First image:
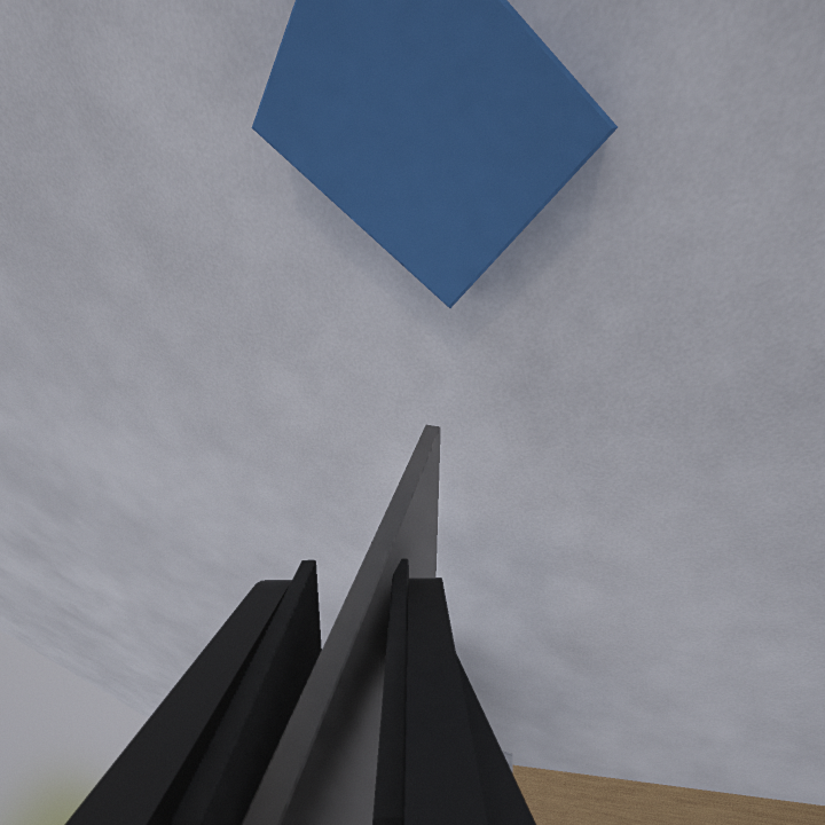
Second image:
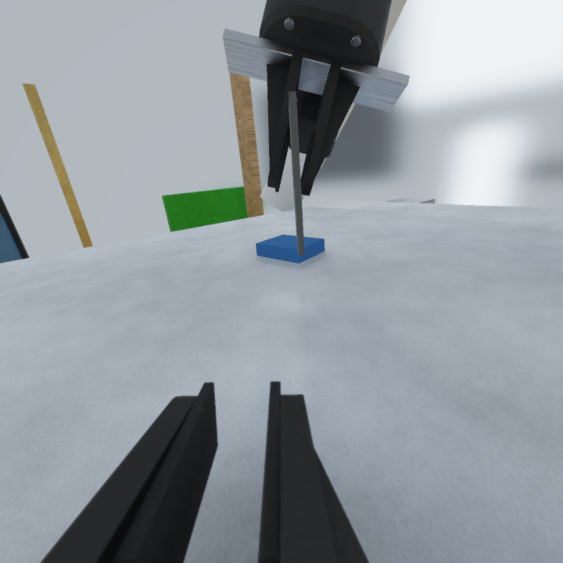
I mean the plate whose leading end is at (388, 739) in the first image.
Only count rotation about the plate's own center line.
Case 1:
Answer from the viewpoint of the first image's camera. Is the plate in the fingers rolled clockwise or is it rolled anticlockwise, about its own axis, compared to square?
Clockwise
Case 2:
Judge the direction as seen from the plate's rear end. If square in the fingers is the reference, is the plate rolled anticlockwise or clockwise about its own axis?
Clockwise
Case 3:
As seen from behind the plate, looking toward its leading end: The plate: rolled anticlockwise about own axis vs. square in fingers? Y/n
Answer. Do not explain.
No
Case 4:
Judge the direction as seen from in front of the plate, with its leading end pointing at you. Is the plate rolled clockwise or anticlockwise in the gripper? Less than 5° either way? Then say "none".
Anticlockwise
